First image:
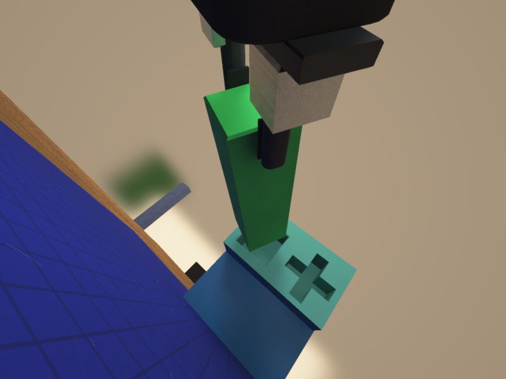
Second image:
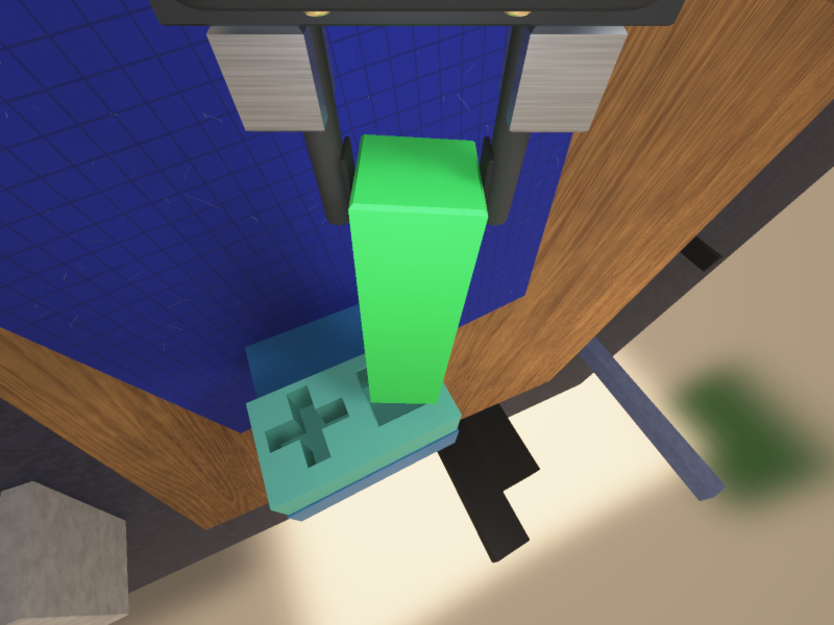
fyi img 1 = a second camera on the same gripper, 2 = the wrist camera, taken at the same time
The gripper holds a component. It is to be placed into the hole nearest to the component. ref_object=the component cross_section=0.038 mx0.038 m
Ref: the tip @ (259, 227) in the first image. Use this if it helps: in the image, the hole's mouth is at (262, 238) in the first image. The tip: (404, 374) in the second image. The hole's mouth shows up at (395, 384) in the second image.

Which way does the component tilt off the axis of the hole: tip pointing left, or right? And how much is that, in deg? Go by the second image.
Left, 4°
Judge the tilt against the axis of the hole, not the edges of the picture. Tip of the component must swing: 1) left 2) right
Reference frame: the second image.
2
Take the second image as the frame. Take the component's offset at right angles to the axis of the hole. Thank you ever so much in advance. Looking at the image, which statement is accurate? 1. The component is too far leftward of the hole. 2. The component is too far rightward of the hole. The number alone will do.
2
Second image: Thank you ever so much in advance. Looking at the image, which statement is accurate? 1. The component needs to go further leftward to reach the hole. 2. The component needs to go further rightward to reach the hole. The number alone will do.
1
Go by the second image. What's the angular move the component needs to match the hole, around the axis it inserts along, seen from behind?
26 degrees counterclockwise
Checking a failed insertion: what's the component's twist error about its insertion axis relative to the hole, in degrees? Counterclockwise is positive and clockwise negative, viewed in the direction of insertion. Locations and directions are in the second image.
-26°
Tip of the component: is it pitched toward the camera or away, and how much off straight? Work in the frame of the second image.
Toward, 2°
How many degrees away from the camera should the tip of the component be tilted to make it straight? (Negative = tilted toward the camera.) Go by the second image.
2°
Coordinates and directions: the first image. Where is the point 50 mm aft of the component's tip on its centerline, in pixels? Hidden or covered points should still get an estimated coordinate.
(257, 201)
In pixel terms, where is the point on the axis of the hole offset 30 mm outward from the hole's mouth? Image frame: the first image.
(263, 226)
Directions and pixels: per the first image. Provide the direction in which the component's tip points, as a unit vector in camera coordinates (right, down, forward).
[0.06, 0.58, 0.81]
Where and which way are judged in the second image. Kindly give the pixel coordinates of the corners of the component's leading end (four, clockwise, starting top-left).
(377, 348), (432, 349), (434, 402), (373, 401)
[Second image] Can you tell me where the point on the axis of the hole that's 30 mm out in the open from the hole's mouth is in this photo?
(392, 364)
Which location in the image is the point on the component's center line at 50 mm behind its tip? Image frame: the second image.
(407, 329)
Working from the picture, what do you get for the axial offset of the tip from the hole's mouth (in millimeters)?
14.5 mm
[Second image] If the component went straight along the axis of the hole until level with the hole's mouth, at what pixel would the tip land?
(405, 383)
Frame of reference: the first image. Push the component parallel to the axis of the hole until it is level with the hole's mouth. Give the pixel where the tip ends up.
(259, 233)
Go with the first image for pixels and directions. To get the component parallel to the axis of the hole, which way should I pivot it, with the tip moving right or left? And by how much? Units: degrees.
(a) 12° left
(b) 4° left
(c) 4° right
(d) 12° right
b
